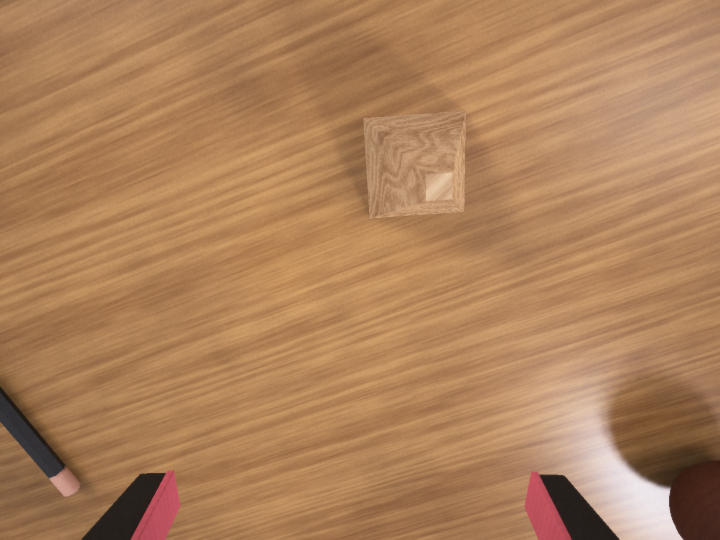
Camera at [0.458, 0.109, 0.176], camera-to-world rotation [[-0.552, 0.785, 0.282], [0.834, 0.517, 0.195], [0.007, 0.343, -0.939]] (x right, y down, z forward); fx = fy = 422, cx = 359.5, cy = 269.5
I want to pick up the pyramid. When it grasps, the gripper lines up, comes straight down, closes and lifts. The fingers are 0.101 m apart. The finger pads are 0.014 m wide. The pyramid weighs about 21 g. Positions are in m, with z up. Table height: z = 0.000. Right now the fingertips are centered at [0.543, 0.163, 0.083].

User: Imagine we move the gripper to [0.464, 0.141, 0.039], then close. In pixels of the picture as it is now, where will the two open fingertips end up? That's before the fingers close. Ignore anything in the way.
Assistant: [274, 188] and [586, 192]

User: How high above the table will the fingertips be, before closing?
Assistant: 0.039 m

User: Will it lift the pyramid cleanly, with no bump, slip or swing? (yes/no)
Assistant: yes

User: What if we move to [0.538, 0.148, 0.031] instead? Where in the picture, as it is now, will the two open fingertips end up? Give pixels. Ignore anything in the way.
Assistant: [198, 353] and [454, 355]

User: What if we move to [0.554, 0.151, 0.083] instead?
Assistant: [120, 494] and [468, 495]

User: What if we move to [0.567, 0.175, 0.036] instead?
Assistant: [224, 442] and [468, 443]

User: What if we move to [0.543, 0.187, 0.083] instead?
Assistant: [251, 520] and [587, 521]
